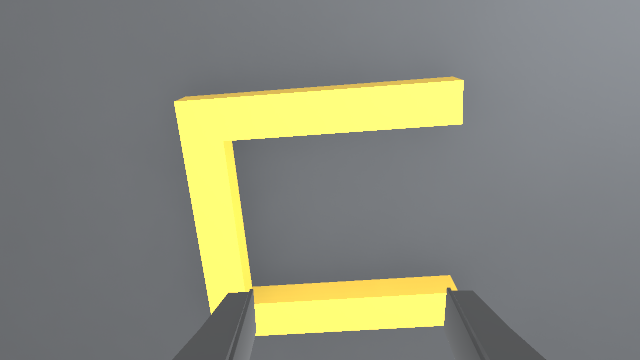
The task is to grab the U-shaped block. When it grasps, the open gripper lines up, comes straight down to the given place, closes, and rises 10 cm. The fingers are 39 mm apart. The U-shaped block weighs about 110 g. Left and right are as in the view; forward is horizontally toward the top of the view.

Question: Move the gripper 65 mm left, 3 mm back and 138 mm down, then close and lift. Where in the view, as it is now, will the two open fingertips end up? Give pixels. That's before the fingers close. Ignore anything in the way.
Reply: (168, 152) and (246, 151)

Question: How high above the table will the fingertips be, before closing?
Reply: 7 mm

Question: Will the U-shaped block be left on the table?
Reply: No
